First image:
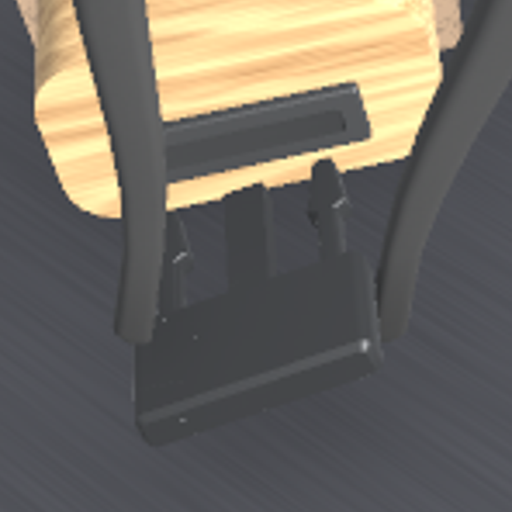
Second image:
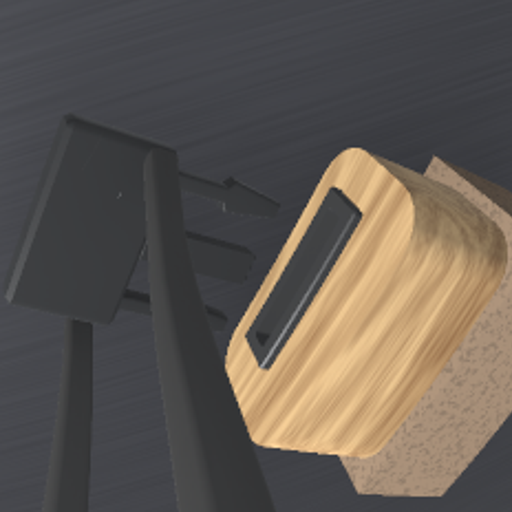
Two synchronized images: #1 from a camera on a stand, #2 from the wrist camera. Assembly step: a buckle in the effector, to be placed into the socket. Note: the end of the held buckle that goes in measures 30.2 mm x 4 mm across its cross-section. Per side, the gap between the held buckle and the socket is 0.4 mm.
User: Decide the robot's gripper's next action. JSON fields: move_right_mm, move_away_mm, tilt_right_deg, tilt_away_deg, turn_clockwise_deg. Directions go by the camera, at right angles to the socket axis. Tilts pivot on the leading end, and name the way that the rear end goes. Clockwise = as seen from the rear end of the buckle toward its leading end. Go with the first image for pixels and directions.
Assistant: {"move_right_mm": -0.5, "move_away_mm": -0.5, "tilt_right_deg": 0, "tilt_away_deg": 2, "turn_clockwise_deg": 8}

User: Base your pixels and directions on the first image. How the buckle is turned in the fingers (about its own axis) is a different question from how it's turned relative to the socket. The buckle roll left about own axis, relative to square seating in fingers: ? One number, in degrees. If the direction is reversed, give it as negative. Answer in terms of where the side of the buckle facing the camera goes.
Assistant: 27
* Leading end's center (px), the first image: (247, 194)
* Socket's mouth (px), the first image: (241, 142)
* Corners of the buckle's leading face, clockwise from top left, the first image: (154, 214), (330, 155), (340, 173), (165, 232)
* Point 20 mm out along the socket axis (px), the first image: (246, 235)
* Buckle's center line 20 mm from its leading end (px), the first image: (253, 287)
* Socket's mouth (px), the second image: (295, 279)
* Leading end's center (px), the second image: (247, 266)
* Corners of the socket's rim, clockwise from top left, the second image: (329, 205), (339, 218), (262, 348), (254, 333)
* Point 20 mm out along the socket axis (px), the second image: (207, 254)
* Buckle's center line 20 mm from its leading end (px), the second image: (151, 241)
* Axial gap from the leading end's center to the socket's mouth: 11 mm
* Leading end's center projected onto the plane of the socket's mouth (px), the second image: (293, 279)
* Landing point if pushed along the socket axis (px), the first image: (245, 144)

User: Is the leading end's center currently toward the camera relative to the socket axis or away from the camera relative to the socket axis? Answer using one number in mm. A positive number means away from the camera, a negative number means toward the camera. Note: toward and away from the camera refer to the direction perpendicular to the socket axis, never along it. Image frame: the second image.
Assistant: 1

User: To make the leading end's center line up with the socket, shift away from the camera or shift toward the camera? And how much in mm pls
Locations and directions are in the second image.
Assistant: 1 mm toward
